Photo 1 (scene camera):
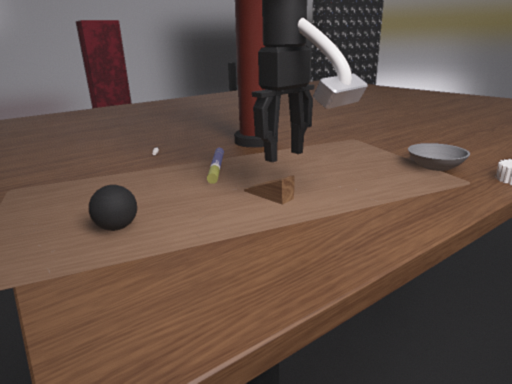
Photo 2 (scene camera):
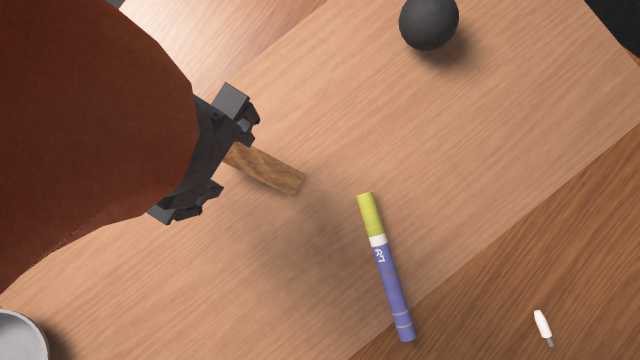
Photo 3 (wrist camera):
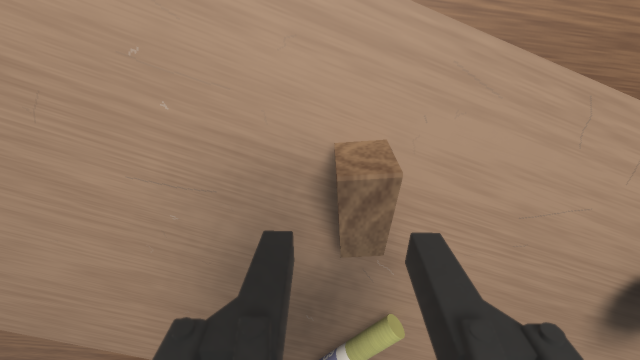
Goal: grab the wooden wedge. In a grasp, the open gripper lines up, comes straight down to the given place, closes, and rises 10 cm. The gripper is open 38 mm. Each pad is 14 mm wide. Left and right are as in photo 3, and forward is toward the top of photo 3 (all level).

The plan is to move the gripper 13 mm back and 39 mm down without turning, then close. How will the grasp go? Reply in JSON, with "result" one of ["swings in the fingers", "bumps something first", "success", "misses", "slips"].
{"result": "bumps something first"}

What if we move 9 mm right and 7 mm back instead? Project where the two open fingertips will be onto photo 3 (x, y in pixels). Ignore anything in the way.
[320, 263] and [430, 265]

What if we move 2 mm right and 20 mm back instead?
[300, 288] and [403, 289]

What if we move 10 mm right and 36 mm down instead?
[323, 191] and [410, 192]

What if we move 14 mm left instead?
[252, 246] and [366, 248]
